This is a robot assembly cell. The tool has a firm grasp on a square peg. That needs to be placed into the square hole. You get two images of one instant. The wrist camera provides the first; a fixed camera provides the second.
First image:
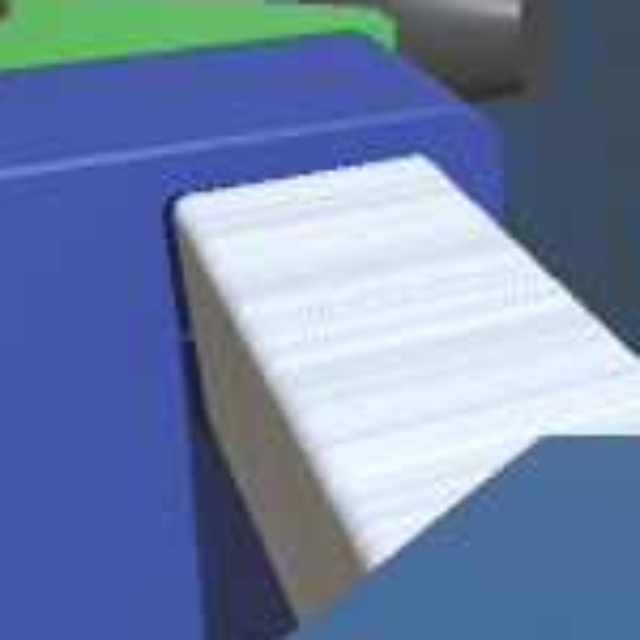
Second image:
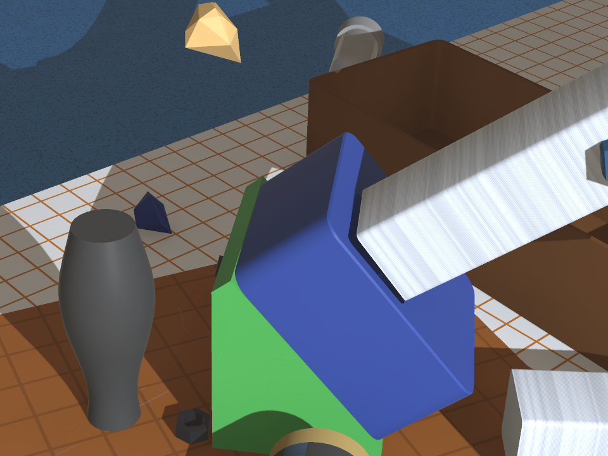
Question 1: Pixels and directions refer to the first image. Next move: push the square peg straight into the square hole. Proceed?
No. Swing the square peg's back end 3° to the right, pivoting on its tip. Move the square peg 0.8 mm to the left and 1.4 mm toward the bottom of the picture. Then guide it straight in.
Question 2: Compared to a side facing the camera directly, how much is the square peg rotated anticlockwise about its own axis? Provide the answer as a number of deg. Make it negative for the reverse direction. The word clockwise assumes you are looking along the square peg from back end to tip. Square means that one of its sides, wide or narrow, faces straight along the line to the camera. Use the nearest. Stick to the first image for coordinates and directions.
-24
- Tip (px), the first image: (321, 294)
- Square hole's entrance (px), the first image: (309, 297)
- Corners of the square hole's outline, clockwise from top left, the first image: (159, 196), (424, 154), (437, 383), (193, 439)
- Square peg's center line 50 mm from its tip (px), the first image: (445, 474)
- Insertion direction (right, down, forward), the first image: [-0.48, -0.40, 0.78]
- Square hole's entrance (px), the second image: (379, 247)
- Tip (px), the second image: (384, 244)
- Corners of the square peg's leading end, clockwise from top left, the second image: (363, 187), (410, 251), (406, 303), (356, 237)
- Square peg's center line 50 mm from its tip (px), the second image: (503, 184)
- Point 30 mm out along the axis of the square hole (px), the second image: (446, 209)
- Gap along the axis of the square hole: 3.1 mm
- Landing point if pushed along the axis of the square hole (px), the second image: (377, 248)
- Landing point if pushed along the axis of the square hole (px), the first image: (313, 286)
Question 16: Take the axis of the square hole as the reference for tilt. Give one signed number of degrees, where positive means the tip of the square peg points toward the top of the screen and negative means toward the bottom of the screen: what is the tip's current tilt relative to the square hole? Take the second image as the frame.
3
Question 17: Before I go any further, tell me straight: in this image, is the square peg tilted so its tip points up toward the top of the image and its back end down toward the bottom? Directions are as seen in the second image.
Yes
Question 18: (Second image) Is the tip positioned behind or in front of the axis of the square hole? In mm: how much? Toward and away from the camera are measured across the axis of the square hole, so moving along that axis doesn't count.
In front, 1.6 mm
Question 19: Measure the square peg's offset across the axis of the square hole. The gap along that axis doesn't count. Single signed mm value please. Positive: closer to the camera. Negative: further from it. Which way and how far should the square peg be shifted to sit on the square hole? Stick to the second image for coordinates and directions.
-1.6
